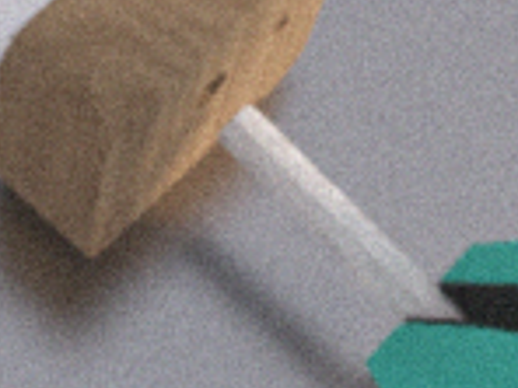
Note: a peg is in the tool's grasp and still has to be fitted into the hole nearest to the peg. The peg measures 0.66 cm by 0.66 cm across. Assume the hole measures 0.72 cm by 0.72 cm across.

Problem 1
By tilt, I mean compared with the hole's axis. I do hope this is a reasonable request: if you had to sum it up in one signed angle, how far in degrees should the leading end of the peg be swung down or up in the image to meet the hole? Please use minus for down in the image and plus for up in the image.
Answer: -4°
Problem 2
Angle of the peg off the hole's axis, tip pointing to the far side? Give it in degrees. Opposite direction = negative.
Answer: -3
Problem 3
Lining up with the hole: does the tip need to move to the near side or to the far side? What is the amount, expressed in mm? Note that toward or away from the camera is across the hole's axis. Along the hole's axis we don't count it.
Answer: Unclear from this view: probably between 10.0 mm to the near side and 1.0 mm to the far side. I'd look again from closer, or from another side.
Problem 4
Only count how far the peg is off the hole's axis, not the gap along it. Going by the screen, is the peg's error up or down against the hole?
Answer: The error is down on the screen.
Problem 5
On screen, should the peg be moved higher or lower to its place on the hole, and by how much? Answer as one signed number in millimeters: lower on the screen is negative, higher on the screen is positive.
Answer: +1.2 mm
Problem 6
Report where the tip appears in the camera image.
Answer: (233, 121)
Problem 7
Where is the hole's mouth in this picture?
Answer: (210, 91)
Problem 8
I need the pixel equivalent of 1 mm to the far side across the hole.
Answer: 1.4
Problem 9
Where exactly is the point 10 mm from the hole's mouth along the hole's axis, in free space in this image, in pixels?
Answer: (260, 134)
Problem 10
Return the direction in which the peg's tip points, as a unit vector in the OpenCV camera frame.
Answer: [-0.69, -0.70, 0.20]
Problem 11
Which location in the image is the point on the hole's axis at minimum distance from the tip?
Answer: (235, 112)
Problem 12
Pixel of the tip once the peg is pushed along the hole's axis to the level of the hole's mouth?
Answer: (208, 100)
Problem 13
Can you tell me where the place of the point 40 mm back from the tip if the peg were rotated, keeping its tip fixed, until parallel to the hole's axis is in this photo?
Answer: (440, 297)
